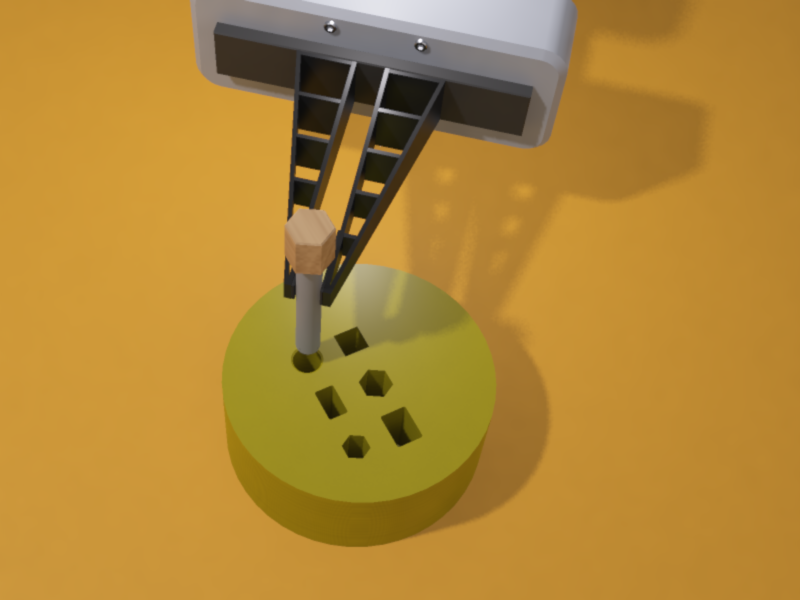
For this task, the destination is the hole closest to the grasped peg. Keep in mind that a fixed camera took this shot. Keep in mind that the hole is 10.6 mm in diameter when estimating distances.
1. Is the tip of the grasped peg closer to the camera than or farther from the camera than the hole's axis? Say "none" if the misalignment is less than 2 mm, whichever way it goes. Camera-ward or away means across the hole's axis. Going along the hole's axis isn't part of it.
none
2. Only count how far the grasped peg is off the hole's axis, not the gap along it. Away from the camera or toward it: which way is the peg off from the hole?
away
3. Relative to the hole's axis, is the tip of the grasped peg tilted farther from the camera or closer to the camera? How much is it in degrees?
0°
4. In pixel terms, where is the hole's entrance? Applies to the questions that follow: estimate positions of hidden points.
[307, 359]
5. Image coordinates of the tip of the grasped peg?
[308, 343]
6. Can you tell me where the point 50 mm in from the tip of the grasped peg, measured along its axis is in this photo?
[309, 264]
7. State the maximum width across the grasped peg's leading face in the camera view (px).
25 px
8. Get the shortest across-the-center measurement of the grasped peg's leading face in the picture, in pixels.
21 px
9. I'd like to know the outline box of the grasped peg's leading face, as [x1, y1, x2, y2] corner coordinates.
[295, 333, 320, 354]
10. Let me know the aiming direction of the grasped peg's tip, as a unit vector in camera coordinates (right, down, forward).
[-0.07, 0.55, 0.83]
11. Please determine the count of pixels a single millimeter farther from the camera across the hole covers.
2.3
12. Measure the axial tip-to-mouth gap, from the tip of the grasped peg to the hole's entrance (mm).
9.9 mm
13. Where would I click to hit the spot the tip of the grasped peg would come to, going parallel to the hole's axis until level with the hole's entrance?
[307, 357]
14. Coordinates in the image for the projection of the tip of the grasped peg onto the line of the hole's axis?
[307, 345]
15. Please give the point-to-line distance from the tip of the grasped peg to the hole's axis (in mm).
0.8 mm
